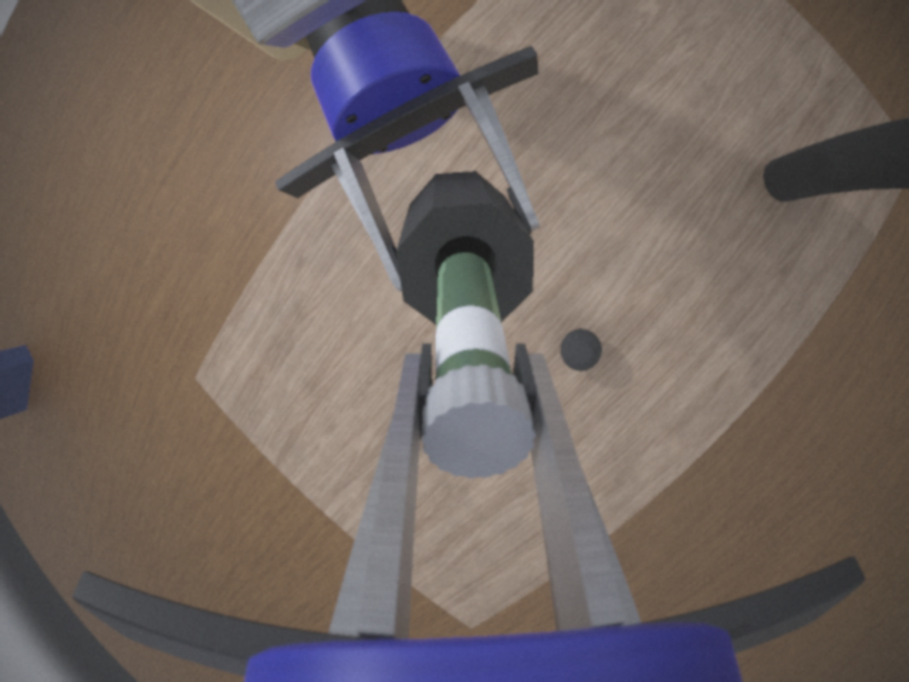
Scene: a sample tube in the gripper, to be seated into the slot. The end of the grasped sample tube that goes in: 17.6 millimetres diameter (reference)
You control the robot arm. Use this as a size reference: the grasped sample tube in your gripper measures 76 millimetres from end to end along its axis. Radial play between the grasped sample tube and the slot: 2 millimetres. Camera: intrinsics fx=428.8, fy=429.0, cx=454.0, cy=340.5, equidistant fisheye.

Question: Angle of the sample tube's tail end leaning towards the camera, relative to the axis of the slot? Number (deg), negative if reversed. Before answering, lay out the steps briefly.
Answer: Leading end at (464, 275)
50 mm back along its center line: (472, 364)
If it were straight, that would be at (475, 359)
The difference has a component of 5.2 px away from the camera
At about 3.45 px/mm, that's 5.2 / 3.45 = 1.5 mm
Its tail end leans asin(1.5 / 50) = 2° that way, so its leading end points towards the camera
=> -2
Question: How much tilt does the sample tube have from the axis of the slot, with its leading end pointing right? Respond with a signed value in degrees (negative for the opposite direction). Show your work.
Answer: Leading end at (464, 275)
50 mm back along its center line: (472, 364)
If it were straight, that would be at (475, 359)
The difference has a component of 3.5 px left
At about 4.2 px/mm, that's 3.5 / 4.2 = 0.8 mm
Its tail end leans asin(0.8 / 50) = 1° that way, so its leading end points right
=> 1
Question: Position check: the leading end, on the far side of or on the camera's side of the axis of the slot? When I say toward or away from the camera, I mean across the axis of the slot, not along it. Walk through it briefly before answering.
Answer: Leading end at (464, 275), slot at (465, 265)
Gap along the axis ≈ 3.1 mm
Pushed straight in, it lands at (464, 272)
Its miss has a component of 6.3 px away from the camera
Scale that way ≈ 2.68 px/mm
Offset = 6.3 / 2.68 = 2.4 mm
=> Far side
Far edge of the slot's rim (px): (469, 293)
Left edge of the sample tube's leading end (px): (441, 278)
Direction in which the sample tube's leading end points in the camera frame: [-0.02, -0.55, 0.83]
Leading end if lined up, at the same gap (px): (466, 269)
